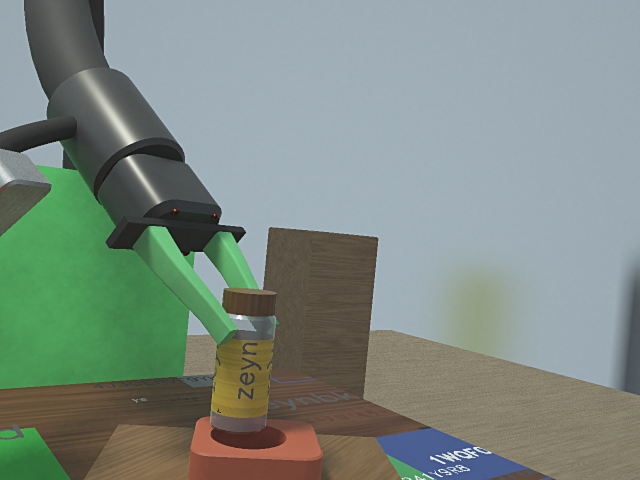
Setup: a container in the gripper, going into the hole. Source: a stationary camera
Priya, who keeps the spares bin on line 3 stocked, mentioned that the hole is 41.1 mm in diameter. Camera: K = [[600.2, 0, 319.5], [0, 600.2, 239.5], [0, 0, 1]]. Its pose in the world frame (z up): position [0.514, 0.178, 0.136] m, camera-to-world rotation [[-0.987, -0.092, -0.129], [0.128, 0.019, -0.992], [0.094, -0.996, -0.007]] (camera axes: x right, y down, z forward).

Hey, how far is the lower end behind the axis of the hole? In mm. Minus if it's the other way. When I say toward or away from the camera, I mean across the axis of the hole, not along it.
13.9
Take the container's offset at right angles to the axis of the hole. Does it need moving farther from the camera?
No.
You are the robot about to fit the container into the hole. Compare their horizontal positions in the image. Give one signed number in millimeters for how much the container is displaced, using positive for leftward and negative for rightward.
+6.4 mm
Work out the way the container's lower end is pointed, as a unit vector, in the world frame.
[0.00, 0.00, -1.00]
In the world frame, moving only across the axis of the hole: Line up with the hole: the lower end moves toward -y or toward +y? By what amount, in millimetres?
+y, 14.1 mm
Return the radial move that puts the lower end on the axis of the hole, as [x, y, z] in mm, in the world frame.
[-6.0, 14.1, 0.0]
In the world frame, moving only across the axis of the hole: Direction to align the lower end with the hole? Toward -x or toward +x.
-x
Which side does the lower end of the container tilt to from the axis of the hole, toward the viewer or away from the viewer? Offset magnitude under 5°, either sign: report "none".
none
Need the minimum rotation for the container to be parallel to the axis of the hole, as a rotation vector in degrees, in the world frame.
[0, 0, 0]
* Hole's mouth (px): [248, 435]
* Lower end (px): [237, 426]
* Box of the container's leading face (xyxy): [213, 418, 262, 434]
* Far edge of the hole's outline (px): [249, 423]
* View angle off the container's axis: 72°
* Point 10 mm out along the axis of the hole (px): [250, 417]
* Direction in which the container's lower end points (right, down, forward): [-0.09, 1.00, 0.01]
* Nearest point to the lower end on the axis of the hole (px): [248, 435]
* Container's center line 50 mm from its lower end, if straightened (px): [246, 337]
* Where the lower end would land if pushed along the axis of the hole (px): [237, 426]
